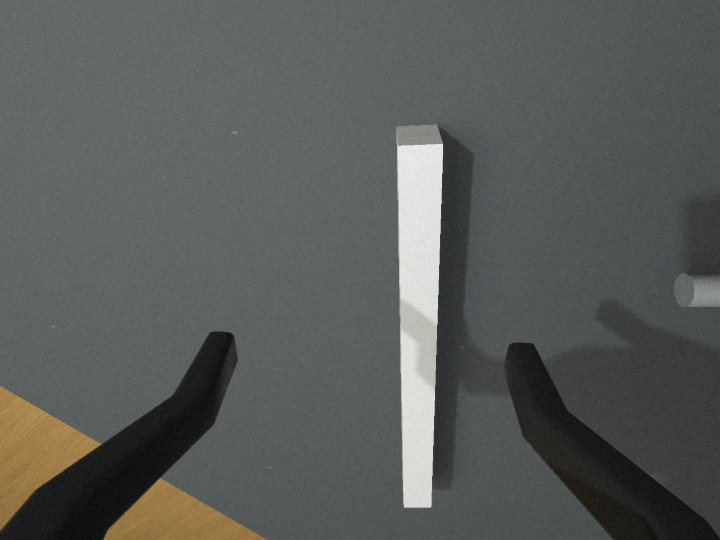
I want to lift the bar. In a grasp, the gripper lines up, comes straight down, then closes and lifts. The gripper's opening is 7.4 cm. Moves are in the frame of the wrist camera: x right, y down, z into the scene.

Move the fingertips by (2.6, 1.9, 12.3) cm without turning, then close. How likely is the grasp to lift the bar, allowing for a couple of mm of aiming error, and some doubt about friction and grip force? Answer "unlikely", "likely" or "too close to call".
likely

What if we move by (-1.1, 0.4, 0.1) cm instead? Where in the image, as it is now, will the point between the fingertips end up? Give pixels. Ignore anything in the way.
(329, 367)

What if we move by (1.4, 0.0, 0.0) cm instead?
(419, 353)
